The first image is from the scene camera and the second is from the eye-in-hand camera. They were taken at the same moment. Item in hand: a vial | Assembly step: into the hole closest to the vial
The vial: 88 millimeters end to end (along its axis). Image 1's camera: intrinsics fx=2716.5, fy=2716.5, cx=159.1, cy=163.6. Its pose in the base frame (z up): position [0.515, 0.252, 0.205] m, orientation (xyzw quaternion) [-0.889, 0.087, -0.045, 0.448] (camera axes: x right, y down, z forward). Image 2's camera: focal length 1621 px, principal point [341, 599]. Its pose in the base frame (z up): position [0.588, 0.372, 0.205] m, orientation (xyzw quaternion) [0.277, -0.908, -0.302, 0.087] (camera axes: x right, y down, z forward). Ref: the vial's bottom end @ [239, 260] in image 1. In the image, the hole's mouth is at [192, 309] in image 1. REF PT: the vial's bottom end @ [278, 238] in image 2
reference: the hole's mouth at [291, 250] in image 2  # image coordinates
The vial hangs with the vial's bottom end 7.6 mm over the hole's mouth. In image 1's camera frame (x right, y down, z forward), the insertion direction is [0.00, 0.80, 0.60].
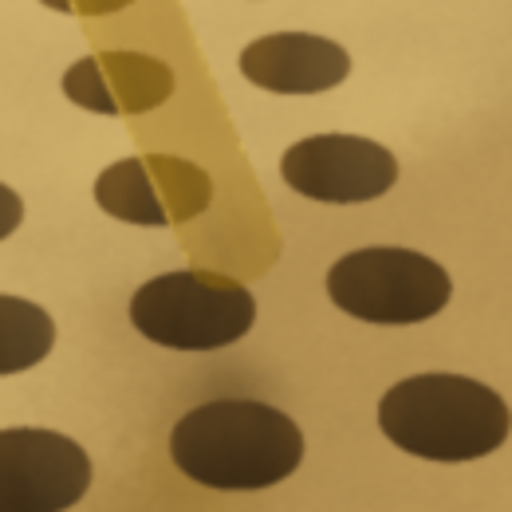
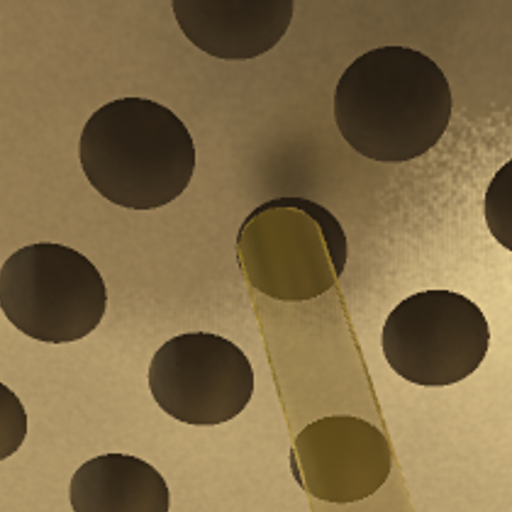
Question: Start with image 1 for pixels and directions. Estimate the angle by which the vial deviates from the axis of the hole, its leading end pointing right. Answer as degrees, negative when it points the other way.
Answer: 20.3

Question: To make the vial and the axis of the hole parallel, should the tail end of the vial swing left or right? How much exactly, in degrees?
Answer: 20.3° right

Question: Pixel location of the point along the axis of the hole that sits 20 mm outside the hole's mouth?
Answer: [195, 125]

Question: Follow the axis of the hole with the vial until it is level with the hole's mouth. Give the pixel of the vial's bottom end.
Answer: [237, 328]

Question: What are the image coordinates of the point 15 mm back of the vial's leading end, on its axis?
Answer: [180, 125]

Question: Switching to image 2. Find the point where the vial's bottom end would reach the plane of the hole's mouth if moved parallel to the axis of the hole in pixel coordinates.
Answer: [281, 206]

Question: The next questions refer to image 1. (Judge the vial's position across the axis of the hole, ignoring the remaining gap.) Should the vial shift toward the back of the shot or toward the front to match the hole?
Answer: Toward the back

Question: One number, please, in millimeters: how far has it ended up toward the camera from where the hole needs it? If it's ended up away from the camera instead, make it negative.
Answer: +3 mm

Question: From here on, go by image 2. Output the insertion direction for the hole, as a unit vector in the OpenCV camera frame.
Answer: [0.01, -0.60, 0.80]

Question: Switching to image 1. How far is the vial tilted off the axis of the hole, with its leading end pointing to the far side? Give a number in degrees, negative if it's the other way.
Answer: -0.8

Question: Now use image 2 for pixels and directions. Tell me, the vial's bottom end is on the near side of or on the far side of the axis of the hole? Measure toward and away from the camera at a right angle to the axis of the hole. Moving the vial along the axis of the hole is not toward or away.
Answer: Near side

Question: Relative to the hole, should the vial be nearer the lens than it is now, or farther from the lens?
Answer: Farther
